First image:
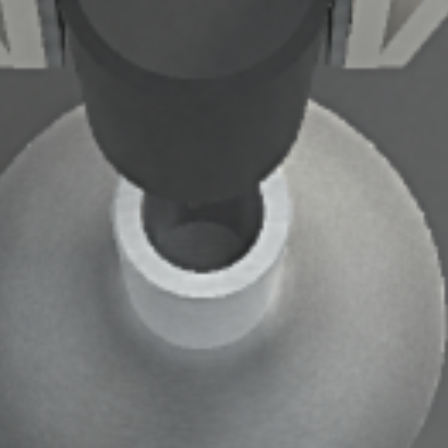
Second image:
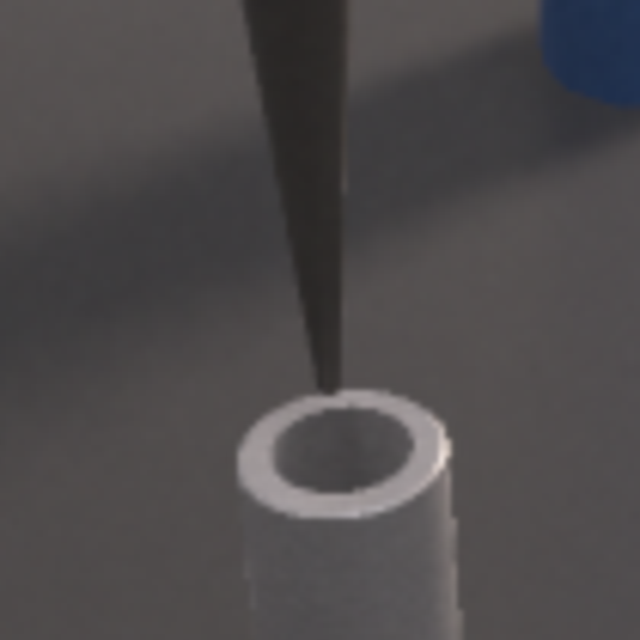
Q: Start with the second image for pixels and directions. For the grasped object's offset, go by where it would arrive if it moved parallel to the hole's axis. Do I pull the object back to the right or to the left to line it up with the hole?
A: right

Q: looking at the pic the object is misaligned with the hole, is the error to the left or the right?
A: to the left

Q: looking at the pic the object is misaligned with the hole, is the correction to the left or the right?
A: to the right
